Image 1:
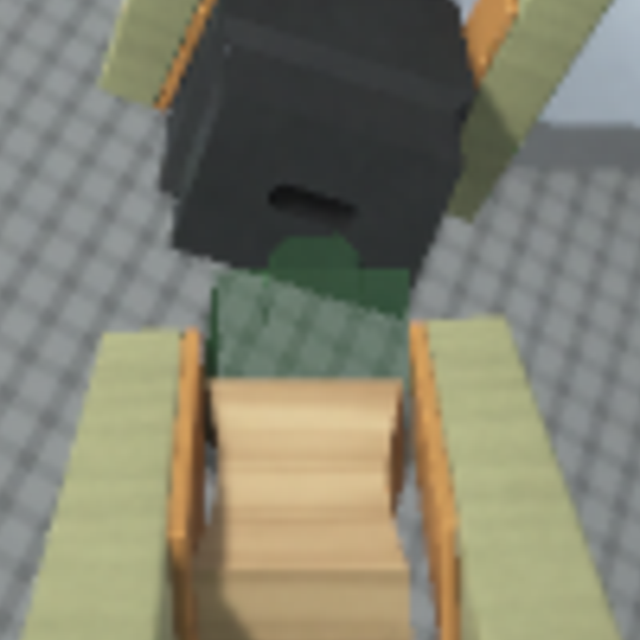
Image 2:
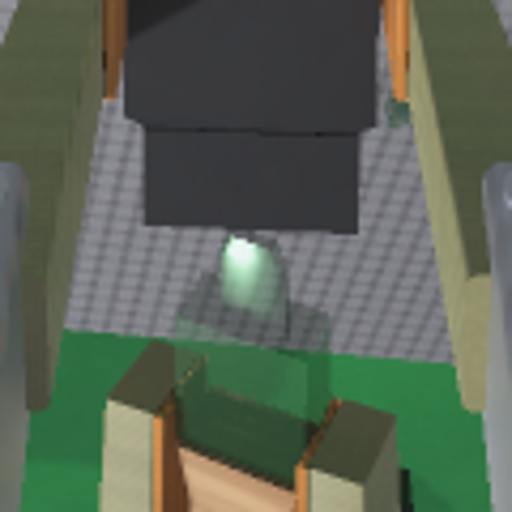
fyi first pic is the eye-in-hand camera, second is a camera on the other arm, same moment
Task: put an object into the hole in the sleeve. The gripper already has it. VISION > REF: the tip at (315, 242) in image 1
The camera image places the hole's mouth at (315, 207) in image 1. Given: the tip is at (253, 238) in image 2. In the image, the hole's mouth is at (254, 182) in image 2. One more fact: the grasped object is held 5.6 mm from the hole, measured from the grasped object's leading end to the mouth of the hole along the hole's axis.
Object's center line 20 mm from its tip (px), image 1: (308, 412)
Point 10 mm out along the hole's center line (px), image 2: (253, 280)
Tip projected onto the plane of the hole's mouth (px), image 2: (253, 182)
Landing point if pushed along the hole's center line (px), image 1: (315, 206)

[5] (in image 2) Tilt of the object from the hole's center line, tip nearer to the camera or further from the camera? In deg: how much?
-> 5° nearer

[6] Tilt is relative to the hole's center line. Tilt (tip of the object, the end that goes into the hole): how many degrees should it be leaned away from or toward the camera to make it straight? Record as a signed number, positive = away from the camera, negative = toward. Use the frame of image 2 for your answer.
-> 5°

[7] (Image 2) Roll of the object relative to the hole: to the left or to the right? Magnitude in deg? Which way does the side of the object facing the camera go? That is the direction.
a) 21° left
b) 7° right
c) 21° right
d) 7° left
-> a

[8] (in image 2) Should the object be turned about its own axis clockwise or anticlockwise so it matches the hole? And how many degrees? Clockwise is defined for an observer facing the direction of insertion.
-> 21° clockwise

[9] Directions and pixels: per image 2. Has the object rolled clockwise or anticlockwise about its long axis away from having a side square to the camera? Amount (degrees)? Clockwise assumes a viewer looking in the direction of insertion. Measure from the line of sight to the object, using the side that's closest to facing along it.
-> 24° anticlockwise

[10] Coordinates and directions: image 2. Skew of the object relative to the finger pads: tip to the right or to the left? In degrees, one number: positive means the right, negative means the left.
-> +3

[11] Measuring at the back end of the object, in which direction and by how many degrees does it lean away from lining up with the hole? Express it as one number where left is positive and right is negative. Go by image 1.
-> +2°
